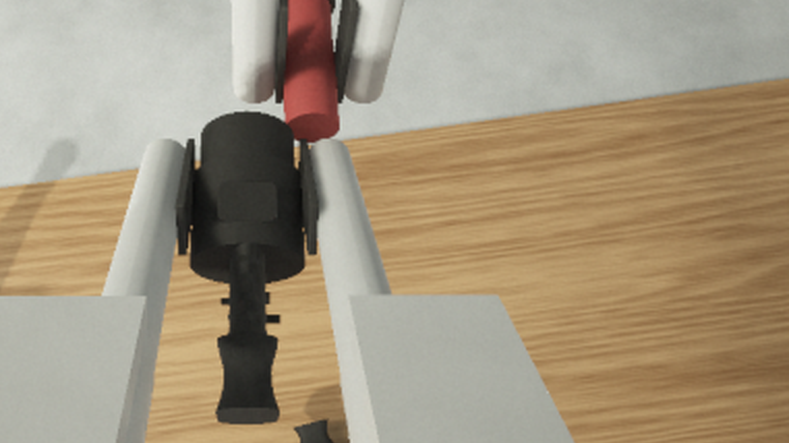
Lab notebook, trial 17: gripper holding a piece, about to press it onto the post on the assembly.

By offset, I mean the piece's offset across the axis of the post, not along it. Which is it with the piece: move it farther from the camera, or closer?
Move it closer to the camera, 1.8 mm.
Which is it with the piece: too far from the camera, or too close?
Too far from the camera, 1.8 mm.
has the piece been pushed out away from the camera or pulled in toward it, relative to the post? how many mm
pushed out away from the camera, 1.8 mm
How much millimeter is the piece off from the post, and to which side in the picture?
12.4 mm to the left
